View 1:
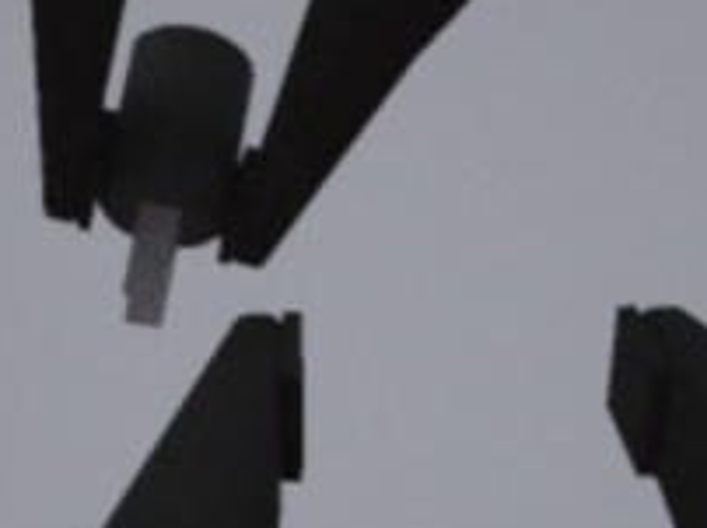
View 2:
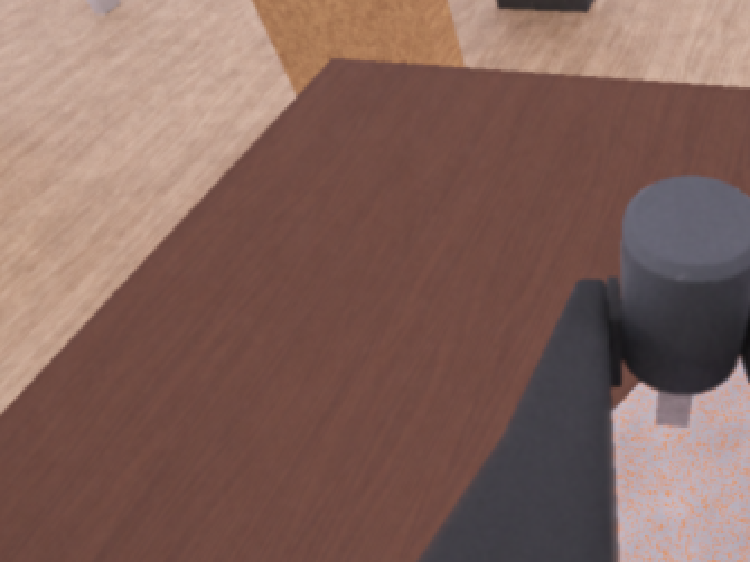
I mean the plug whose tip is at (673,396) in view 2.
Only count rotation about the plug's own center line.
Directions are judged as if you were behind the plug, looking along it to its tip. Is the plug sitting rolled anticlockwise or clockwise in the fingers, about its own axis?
Clockwise
